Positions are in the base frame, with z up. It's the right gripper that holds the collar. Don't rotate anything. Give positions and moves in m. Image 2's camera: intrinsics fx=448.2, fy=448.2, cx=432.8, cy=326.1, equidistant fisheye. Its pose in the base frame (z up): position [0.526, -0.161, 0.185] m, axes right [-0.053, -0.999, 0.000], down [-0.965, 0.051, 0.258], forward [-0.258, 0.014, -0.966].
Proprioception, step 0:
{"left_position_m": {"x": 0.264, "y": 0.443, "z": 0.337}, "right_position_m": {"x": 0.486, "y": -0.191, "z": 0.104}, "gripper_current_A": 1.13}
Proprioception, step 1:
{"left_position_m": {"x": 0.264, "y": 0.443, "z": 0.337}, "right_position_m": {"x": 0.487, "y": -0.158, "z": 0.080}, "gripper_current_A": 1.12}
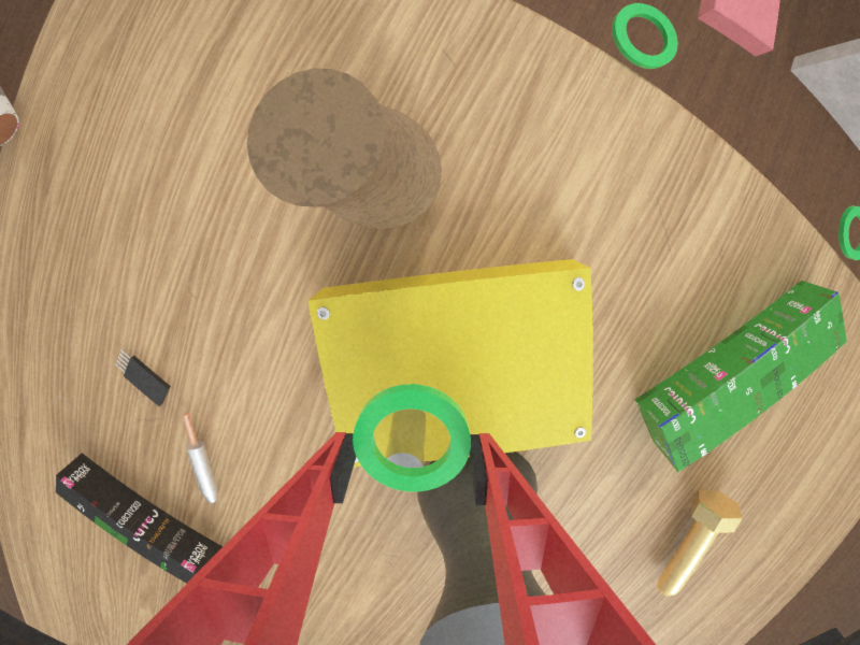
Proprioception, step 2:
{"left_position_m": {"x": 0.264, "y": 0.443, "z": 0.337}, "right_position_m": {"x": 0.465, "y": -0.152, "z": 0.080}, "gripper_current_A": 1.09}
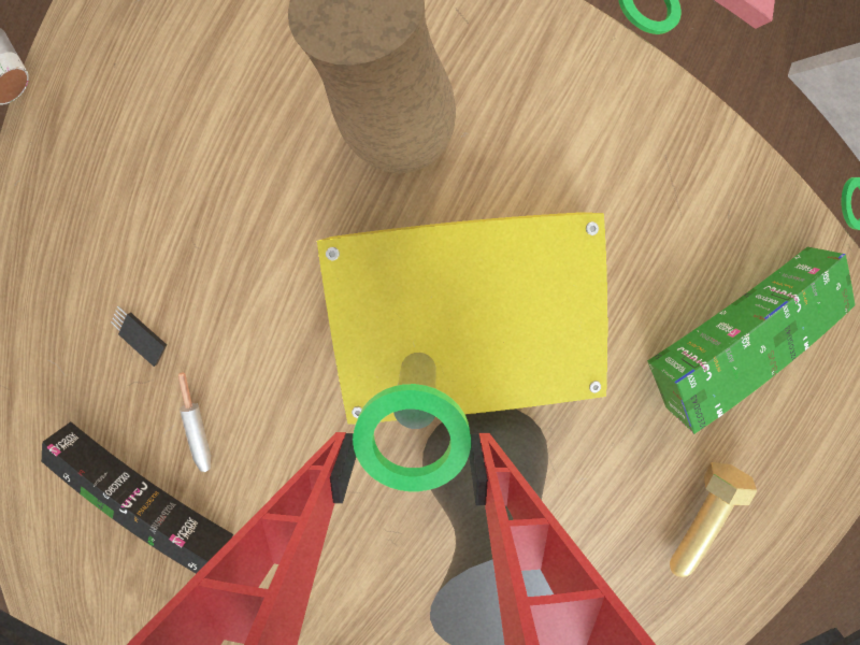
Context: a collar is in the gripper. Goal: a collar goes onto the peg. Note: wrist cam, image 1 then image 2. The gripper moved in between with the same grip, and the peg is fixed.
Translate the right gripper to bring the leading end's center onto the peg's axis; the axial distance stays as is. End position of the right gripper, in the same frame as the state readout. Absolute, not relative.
{"x": 0.464, "y": -0.152, "z": 0.080}
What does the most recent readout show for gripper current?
1.09 A
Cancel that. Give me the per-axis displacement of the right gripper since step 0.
{"x": -0.021, "y": 0.039, "z": -0.024}
